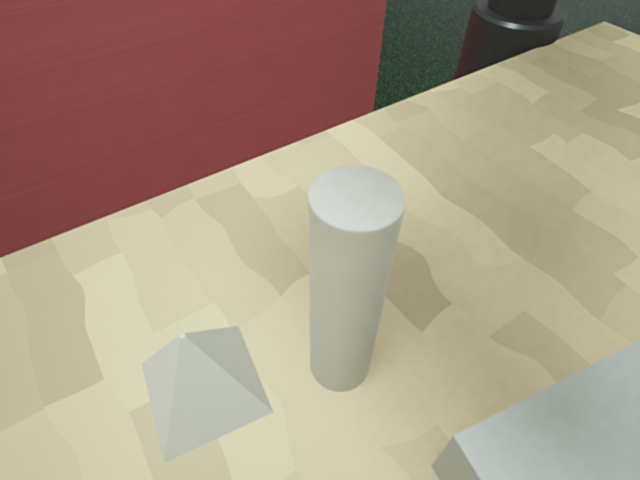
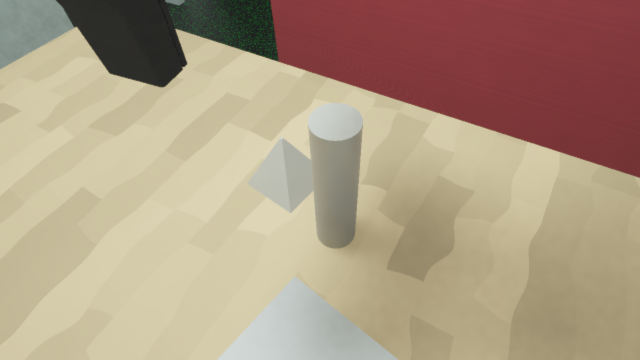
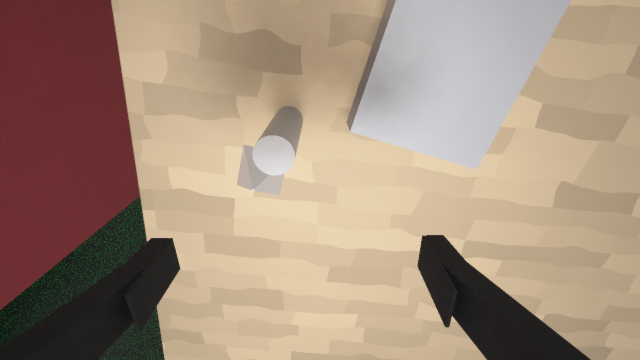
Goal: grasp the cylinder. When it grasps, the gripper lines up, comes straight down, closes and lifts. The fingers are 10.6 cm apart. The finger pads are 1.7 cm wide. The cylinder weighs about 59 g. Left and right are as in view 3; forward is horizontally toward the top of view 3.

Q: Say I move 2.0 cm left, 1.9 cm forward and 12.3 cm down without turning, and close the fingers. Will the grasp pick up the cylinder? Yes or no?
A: Yes
